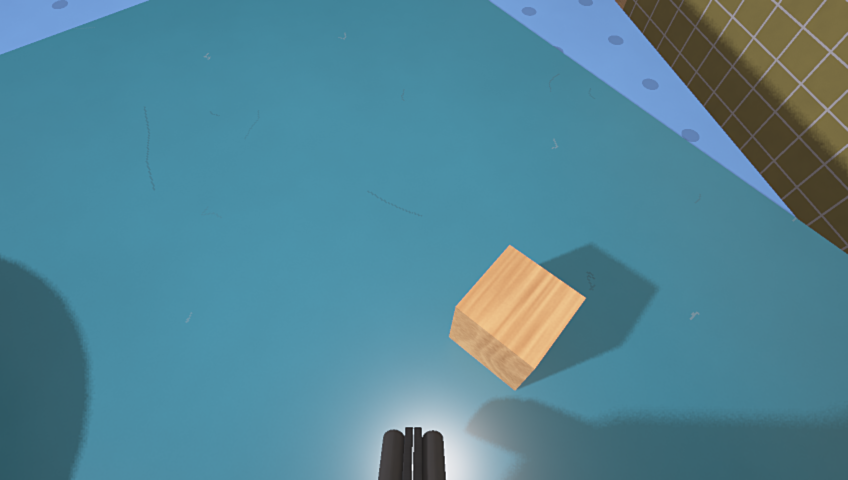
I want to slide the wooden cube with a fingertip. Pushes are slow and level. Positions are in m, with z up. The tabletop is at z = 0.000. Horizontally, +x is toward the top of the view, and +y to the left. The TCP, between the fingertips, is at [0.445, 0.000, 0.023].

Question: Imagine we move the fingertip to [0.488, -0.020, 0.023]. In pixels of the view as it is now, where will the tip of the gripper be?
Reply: [472, 310]

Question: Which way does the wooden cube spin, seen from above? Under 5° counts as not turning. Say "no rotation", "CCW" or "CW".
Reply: CW
